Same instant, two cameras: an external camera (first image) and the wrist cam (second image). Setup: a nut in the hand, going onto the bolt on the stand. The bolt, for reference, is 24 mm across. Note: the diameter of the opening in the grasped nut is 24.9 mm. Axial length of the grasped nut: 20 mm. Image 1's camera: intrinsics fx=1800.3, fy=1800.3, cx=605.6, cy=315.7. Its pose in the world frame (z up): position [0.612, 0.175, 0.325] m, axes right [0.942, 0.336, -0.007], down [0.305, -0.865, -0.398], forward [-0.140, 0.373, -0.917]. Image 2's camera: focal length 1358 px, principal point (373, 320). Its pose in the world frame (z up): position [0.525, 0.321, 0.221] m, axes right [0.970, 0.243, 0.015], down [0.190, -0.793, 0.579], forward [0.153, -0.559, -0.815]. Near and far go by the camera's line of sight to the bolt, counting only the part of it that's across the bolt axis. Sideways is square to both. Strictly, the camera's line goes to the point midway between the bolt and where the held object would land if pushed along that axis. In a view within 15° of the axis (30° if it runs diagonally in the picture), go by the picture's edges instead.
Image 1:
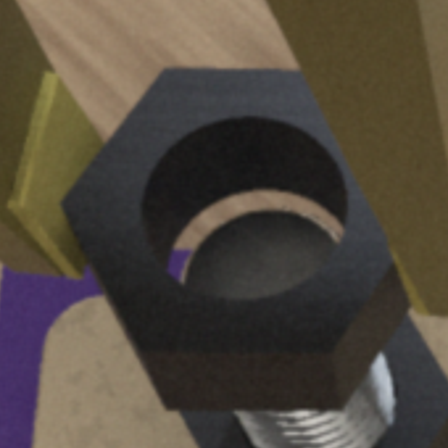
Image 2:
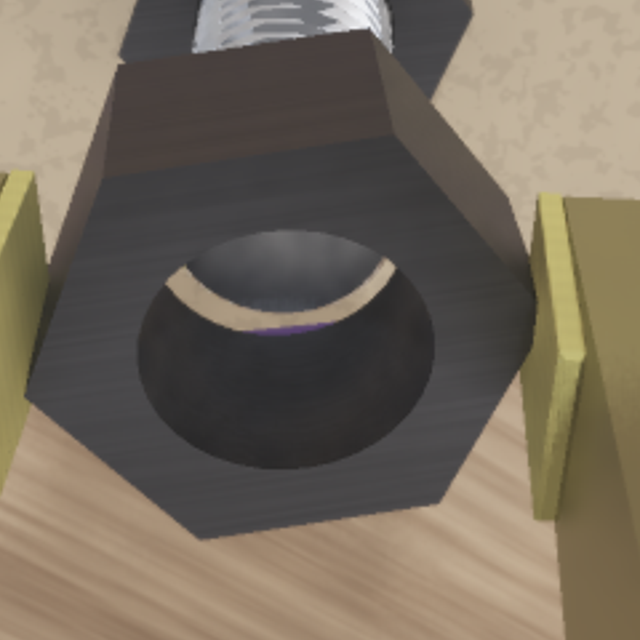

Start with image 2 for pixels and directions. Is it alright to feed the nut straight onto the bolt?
Not yet. Tilt the nut's back end 5 degrees left, pivoting on its leading end. Then push it straight on.
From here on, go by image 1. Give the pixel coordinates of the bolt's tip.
(265, 282)
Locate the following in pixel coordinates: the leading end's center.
(262, 274)
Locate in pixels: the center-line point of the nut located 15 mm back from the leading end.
(250, 225)
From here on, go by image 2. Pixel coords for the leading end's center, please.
(278, 229)
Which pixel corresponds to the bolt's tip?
(280, 221)
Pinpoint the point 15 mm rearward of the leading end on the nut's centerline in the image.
(284, 320)
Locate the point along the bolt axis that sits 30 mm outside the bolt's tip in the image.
(264, 419)
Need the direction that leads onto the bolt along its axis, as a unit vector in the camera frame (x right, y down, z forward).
[-0.02, -0.58, 0.81]
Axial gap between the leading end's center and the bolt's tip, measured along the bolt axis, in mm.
1.9 mm
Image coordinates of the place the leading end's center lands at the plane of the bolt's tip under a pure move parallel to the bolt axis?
(279, 219)
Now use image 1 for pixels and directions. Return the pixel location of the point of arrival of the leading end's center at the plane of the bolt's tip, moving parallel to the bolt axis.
(265, 280)
